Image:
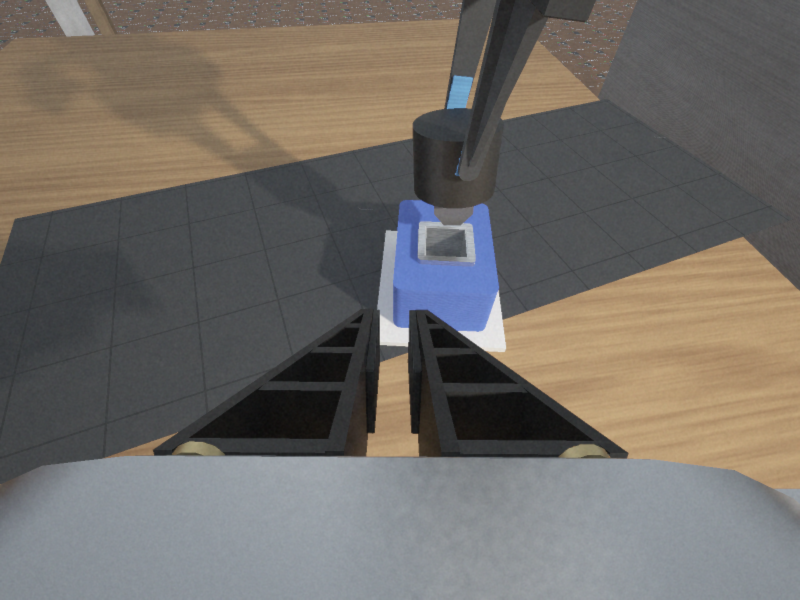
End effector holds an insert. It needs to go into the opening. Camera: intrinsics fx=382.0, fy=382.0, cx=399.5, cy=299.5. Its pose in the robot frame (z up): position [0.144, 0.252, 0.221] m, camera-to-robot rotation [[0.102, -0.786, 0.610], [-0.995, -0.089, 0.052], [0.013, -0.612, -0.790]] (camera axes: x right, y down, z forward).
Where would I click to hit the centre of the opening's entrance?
(446,240)

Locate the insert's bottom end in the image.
(452,220)

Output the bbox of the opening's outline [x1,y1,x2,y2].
[426, 226, 467, 256]

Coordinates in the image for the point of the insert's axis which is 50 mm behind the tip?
(456,141)

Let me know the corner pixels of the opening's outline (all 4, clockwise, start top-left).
(426,226), (465,228), (467,256), (426,254)

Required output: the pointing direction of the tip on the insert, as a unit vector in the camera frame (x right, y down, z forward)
[0.05, 0.69, 0.72]

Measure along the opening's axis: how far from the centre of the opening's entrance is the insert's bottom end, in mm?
14 mm

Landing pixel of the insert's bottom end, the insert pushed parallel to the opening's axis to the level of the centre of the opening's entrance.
(449,237)

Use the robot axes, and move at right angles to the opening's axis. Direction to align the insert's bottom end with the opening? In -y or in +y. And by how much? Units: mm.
+y, 2 mm

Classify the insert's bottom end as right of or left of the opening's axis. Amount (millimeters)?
Right, 2 mm

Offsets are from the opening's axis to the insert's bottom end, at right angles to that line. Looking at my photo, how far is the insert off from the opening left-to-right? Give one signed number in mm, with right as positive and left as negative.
+2 mm

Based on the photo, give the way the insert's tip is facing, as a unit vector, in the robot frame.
[-0.10, -0.07, -0.99]

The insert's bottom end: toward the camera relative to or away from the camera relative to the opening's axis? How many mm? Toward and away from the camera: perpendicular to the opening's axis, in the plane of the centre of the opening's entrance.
Away, 4 mm

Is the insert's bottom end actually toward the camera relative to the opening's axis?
No

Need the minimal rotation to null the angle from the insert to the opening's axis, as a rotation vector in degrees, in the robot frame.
[4, -6, 0]

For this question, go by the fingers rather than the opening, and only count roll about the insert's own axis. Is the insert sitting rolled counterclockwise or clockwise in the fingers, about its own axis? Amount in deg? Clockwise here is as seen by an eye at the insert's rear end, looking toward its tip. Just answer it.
Clockwise, 9.1°

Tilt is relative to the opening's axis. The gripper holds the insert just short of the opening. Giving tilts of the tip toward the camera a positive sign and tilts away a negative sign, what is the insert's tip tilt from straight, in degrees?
+5.2°

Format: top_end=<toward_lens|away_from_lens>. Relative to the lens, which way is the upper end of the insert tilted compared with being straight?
top_end=away_from_lens

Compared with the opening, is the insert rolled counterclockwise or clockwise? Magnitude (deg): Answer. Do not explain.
Clockwise, 1.4°

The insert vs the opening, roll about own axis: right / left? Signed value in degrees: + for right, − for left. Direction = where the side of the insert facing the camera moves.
-1.4

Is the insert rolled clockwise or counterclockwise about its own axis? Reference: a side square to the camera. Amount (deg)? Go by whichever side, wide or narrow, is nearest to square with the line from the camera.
Counterclockwise, 2.7°

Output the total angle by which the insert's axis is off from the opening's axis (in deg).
7.0°
